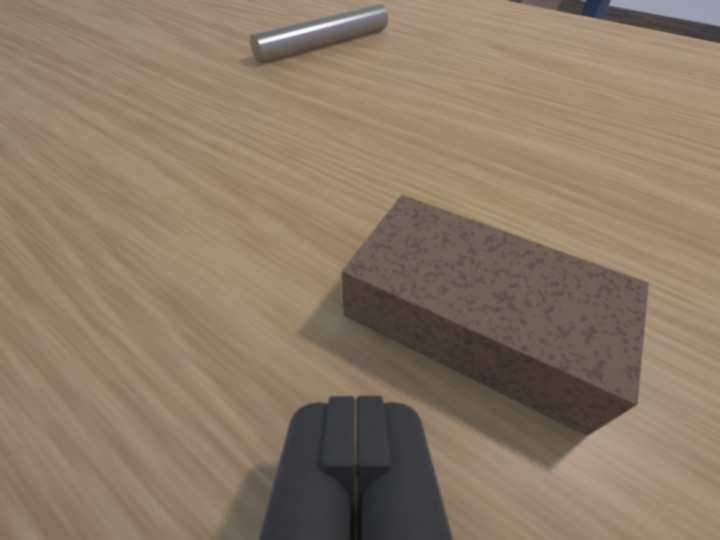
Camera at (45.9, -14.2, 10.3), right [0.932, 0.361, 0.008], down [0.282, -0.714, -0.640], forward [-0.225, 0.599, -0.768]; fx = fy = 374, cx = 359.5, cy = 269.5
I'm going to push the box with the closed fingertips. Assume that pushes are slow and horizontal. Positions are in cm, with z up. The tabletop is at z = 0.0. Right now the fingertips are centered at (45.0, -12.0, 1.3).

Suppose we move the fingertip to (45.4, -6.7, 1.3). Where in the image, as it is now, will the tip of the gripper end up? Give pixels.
(429, 279)

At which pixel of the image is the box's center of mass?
(483, 300)

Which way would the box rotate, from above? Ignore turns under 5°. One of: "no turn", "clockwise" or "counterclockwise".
clockwise

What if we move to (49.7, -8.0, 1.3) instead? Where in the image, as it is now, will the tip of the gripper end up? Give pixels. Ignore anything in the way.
(578, 361)

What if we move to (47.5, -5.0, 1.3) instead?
(506, 259)

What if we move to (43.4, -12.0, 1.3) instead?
(289, 416)

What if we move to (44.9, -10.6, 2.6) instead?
(371, 360)

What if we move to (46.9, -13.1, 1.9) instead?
(430, 534)

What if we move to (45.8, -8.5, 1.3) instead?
(426, 328)
